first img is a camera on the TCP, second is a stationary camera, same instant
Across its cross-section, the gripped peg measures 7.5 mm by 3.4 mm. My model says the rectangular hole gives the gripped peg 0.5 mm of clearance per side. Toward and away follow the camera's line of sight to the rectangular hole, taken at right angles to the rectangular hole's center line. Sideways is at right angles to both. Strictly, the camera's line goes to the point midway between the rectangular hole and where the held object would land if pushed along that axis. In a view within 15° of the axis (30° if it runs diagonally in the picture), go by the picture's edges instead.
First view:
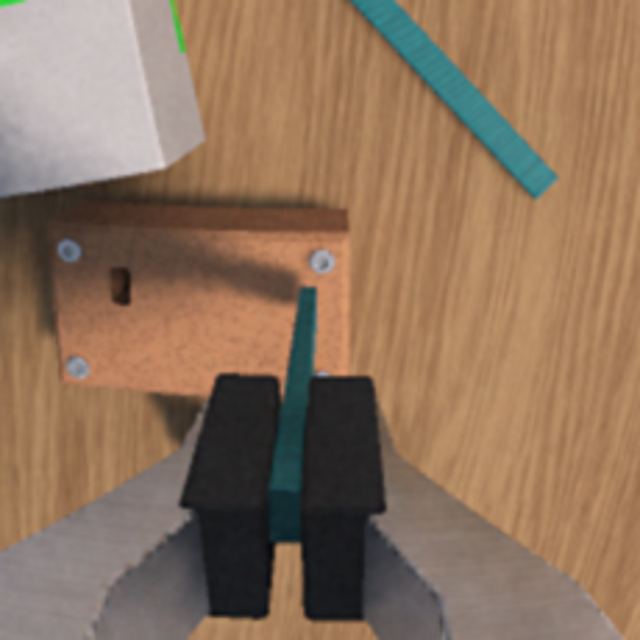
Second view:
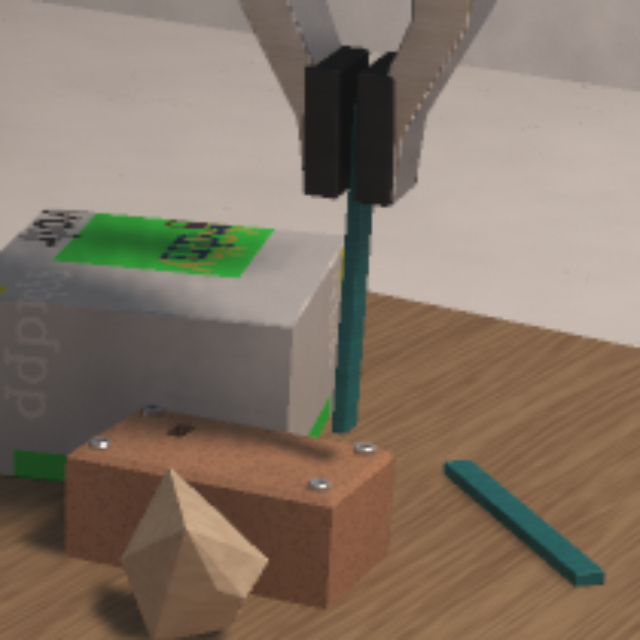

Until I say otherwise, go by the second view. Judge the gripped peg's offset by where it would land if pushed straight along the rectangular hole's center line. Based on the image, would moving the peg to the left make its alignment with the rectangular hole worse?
No
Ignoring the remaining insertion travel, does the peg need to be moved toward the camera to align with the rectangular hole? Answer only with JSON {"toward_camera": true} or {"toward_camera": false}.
{"toward_camera": false}
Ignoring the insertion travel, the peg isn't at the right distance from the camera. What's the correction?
Move it farther from the camera.
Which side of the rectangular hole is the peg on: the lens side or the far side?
the lens side
